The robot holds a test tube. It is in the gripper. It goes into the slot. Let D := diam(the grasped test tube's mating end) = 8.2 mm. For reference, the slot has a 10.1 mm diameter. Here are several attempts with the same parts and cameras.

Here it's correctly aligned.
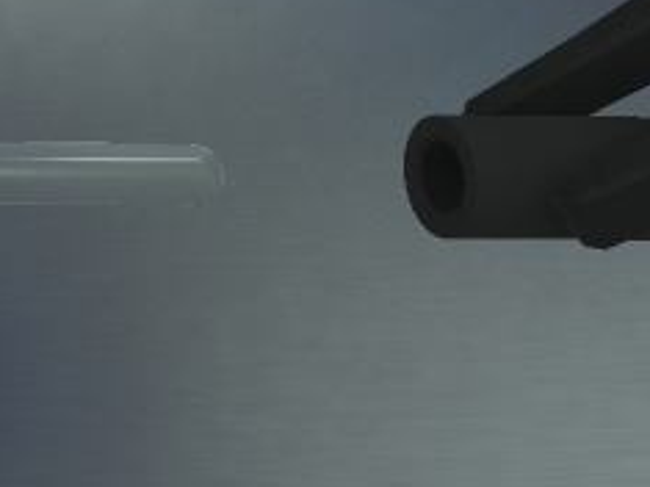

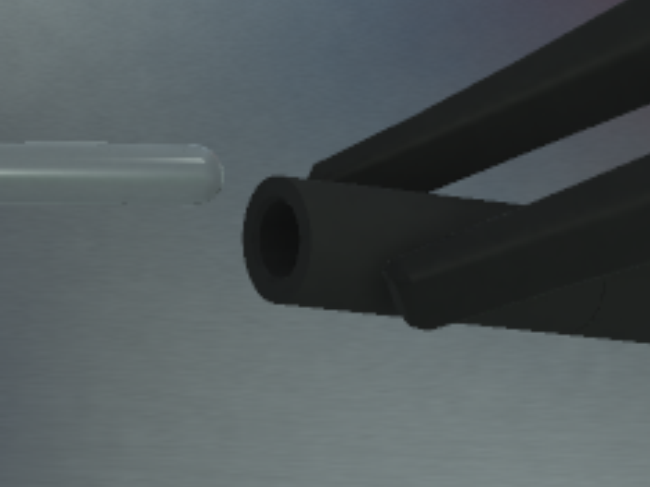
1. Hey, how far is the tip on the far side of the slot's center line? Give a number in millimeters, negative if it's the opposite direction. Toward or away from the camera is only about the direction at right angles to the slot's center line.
3.8

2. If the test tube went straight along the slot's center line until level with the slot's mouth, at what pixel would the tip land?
[262, 179]

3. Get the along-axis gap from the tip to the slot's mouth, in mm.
5.9 mm

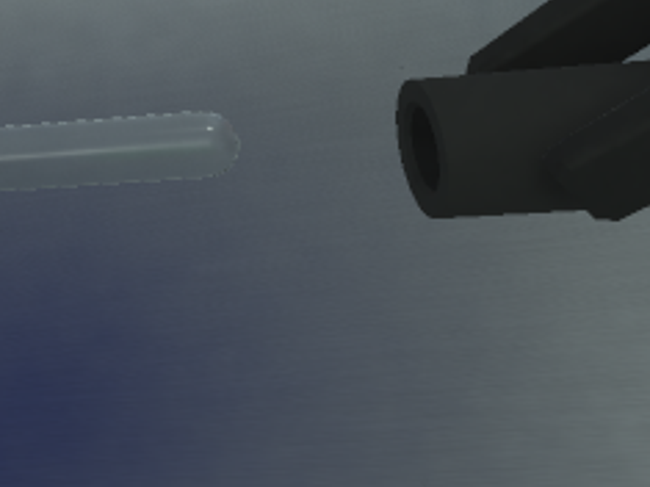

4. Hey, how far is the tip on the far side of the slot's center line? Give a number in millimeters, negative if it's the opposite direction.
1.5

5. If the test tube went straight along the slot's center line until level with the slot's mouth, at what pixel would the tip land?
[413, 128]

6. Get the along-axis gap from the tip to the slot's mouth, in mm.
20.2 mm

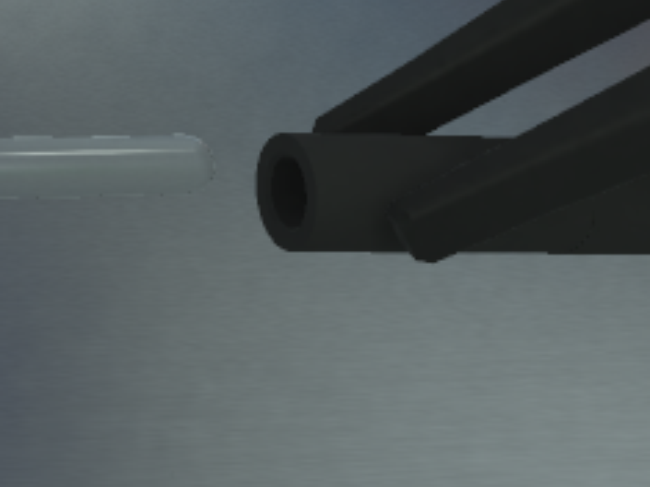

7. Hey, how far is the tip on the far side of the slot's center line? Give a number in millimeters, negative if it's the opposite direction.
-2.5

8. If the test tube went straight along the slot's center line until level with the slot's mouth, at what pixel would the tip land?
[292, 165]

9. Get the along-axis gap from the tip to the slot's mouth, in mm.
11.7 mm

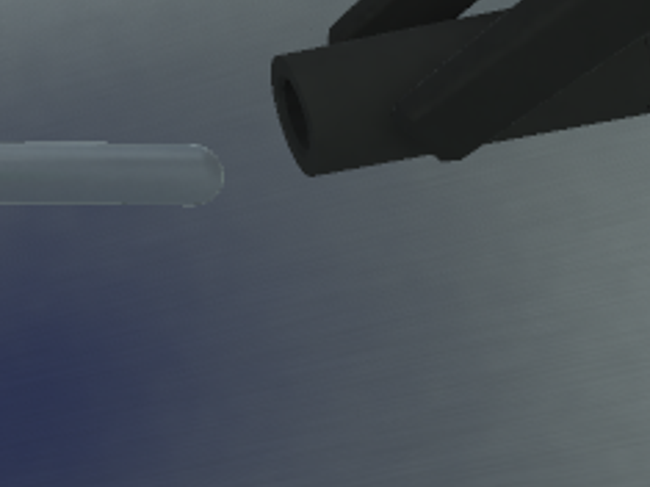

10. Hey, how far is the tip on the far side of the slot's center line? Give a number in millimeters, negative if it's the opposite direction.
1.2

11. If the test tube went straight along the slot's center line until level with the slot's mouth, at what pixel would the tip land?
[303, 159]

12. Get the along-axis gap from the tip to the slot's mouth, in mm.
10.8 mm

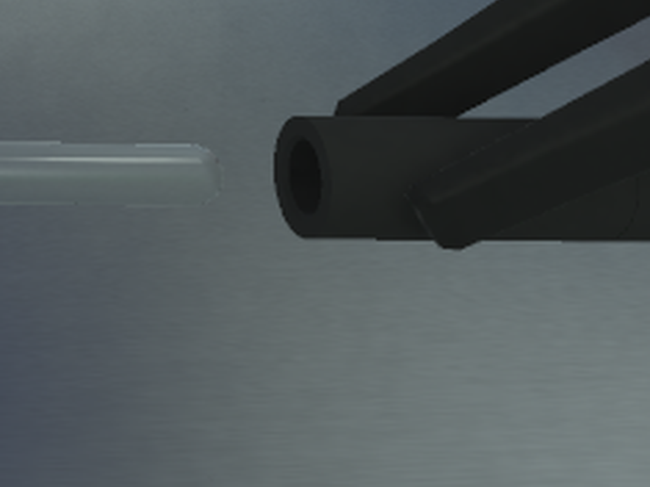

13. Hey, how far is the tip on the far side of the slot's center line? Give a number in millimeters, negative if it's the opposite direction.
0.2

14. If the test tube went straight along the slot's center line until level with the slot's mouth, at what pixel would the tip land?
[300, 176]

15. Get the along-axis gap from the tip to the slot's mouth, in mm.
10.9 mm

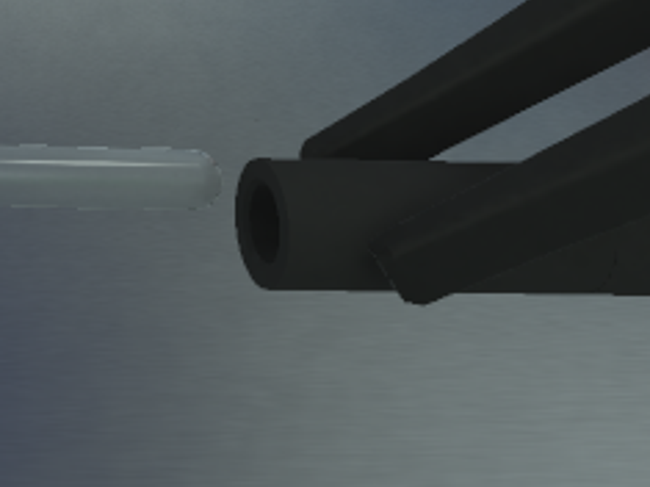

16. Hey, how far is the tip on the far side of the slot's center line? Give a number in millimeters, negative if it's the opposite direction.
7.0

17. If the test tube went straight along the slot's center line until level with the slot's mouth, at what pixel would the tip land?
[236, 180]

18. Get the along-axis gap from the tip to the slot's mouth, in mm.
2.3 mm

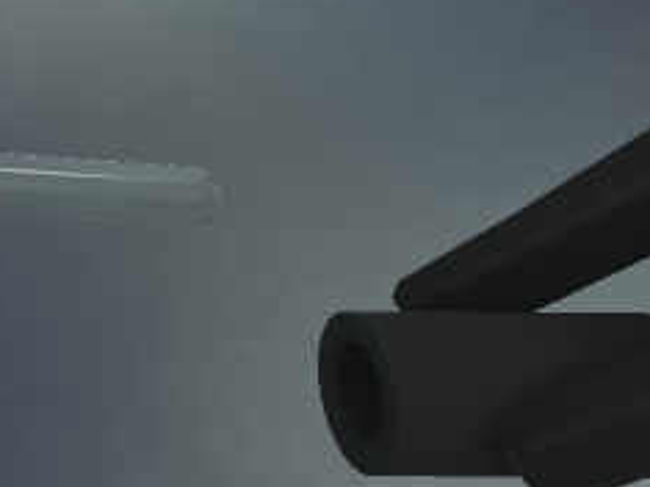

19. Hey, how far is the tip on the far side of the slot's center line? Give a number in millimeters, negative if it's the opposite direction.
26.2

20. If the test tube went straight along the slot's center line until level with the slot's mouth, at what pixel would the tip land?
[236, 198]

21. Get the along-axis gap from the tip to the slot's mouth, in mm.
2.7 mm
